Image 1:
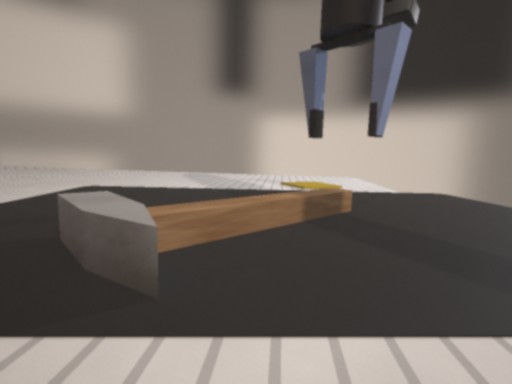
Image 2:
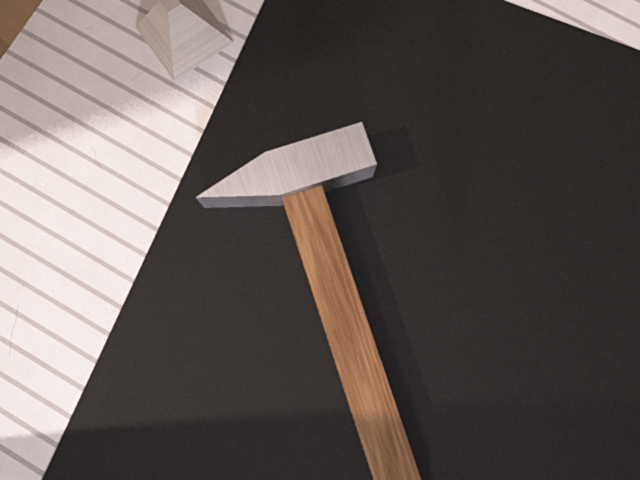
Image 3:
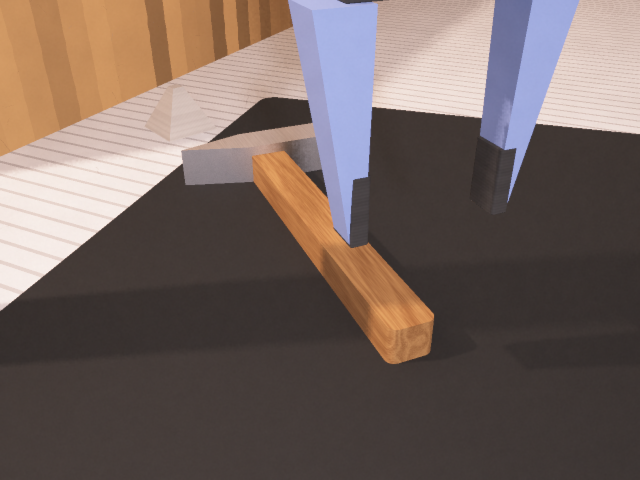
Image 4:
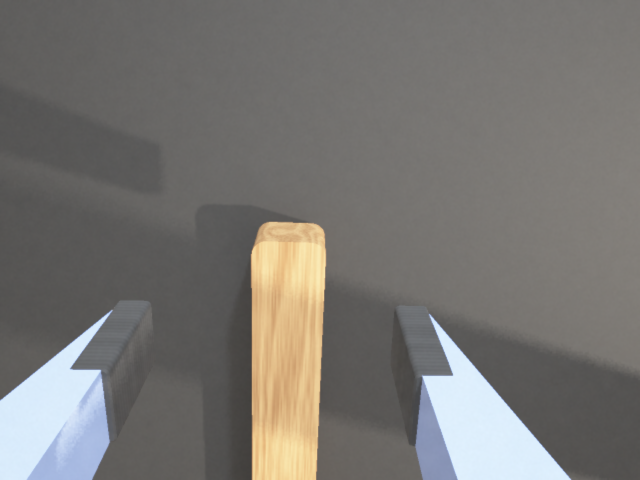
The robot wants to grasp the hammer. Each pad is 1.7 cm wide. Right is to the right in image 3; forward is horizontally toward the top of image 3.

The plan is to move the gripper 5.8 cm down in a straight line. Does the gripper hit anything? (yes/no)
no
